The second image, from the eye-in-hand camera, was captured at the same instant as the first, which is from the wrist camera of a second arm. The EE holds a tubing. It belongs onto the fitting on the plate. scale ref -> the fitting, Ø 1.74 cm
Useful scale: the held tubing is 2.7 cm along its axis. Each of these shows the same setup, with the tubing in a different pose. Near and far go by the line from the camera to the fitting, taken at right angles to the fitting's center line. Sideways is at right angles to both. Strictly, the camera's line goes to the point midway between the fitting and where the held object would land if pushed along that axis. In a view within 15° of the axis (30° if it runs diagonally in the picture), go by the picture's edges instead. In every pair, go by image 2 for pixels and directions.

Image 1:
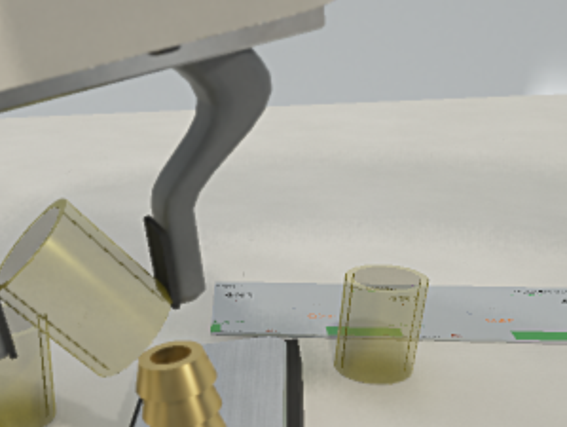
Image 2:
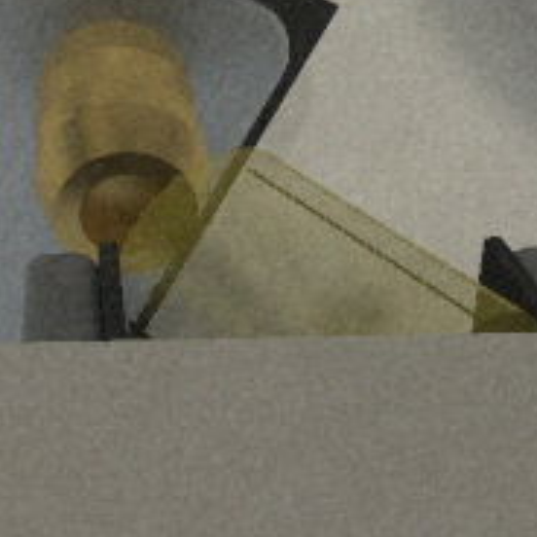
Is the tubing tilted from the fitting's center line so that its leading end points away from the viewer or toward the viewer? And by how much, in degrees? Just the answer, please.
Toward, 9°
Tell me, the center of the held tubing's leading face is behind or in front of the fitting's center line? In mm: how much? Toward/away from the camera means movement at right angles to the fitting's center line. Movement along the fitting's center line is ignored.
Behind, 1.2 mm
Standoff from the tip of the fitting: 6.9 mm

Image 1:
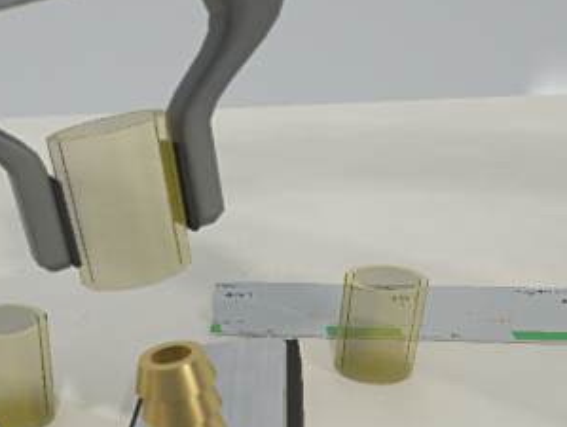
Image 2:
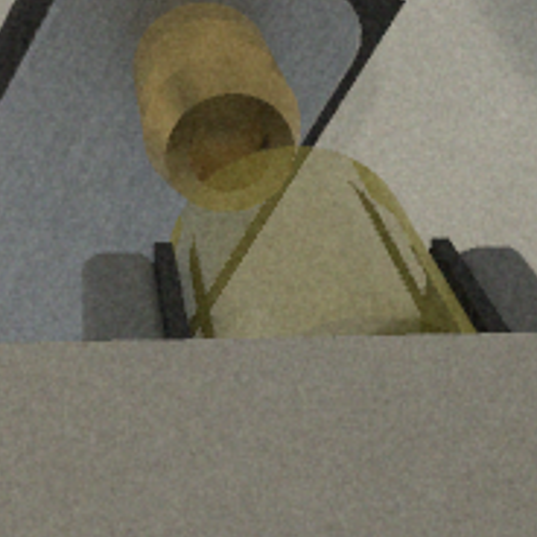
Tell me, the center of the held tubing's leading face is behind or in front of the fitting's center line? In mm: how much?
Behind, 2.6 mm
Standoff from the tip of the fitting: 18.5 mm

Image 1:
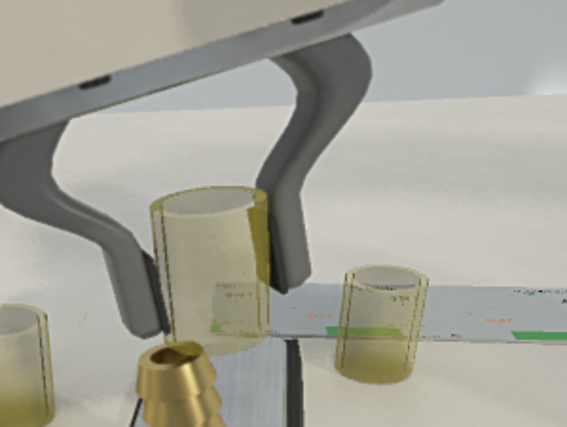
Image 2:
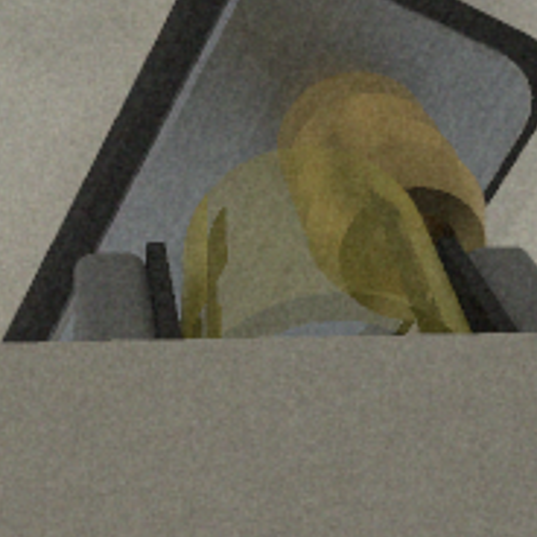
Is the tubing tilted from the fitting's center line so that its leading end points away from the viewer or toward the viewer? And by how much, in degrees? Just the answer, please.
Away, 4°
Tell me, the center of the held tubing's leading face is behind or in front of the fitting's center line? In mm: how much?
In front, 4.8 mm
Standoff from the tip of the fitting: 1.6 mm

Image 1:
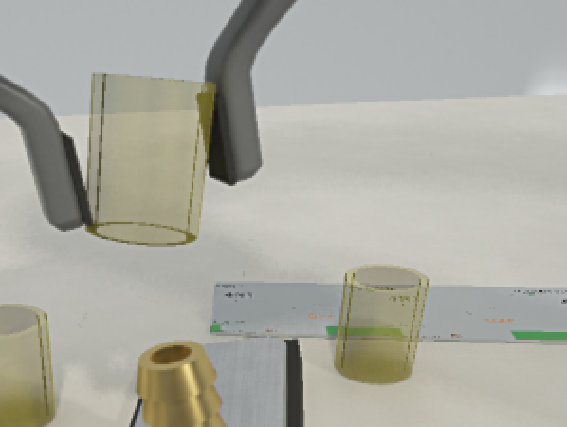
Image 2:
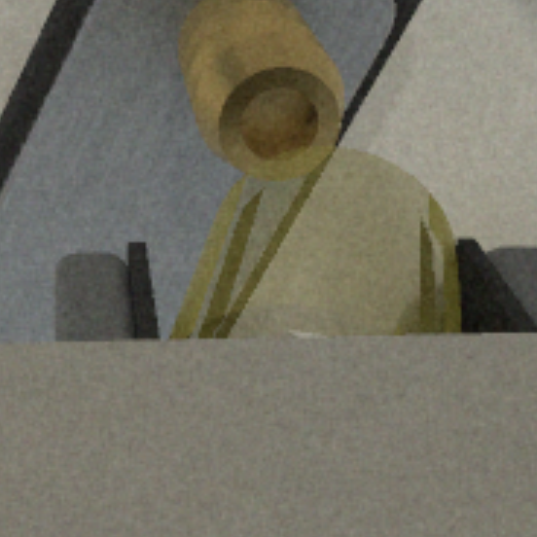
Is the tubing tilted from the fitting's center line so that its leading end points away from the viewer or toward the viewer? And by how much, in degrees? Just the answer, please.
Away, 8°
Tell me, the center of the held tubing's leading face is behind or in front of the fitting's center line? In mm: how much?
Behind, 2.2 mm
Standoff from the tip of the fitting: 25.0 mm

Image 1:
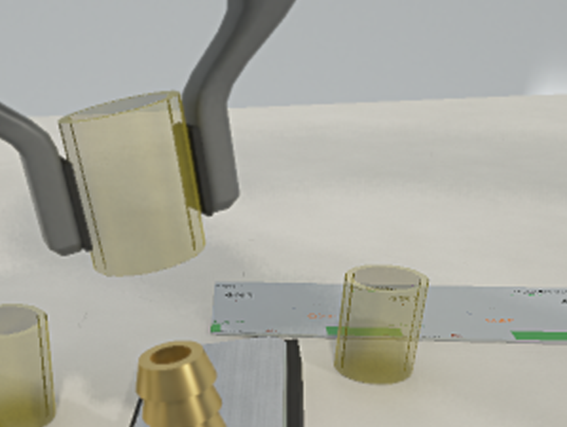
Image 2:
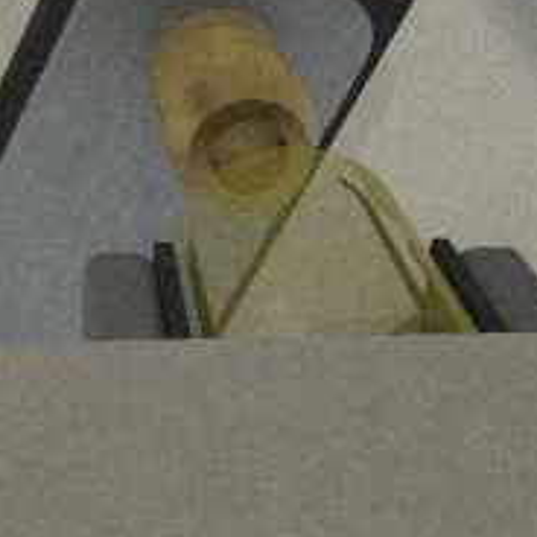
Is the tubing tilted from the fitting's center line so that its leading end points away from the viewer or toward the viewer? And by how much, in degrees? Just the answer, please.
0°
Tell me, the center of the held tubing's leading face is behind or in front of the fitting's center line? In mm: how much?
0.0 mm
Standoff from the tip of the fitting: 21.0 mm
